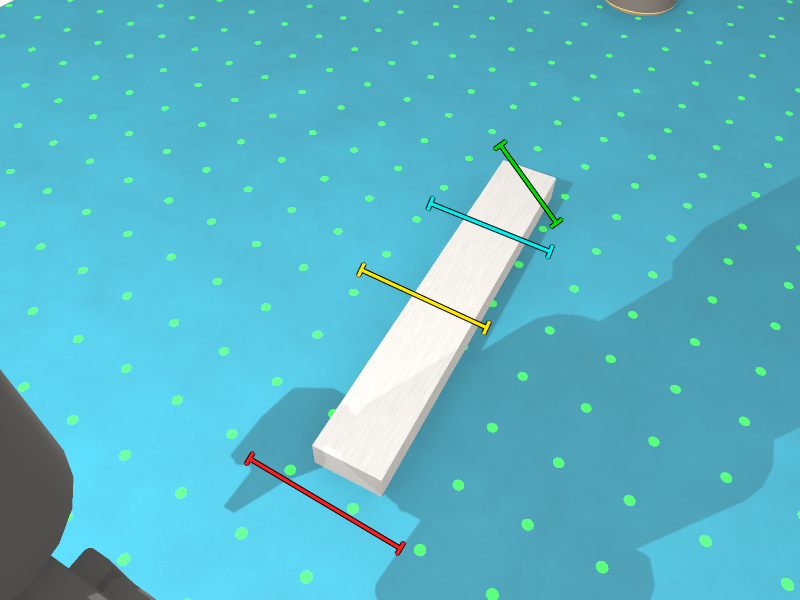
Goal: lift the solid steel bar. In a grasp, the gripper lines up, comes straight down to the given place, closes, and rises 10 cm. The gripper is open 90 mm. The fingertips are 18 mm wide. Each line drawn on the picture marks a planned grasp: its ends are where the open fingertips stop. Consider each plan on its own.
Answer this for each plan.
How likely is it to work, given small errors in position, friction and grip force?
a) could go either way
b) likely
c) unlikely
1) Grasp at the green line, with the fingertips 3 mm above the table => c
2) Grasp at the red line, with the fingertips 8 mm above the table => c
